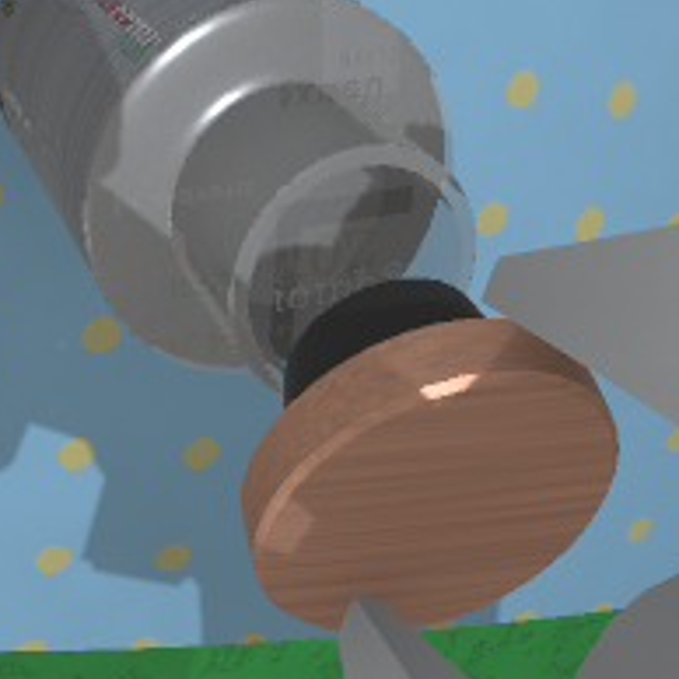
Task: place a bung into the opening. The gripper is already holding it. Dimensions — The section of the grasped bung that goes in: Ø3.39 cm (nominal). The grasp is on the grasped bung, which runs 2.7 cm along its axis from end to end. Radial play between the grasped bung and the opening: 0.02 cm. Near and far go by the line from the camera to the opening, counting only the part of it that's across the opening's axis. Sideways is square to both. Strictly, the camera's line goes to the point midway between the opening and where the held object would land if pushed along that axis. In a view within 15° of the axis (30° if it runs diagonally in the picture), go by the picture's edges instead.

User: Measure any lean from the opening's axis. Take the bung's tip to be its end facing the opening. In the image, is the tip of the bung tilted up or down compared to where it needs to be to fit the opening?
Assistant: up
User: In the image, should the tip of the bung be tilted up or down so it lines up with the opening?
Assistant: down
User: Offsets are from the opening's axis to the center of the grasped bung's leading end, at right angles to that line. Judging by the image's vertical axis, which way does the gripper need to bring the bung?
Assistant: Up
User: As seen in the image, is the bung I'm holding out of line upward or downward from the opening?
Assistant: downward
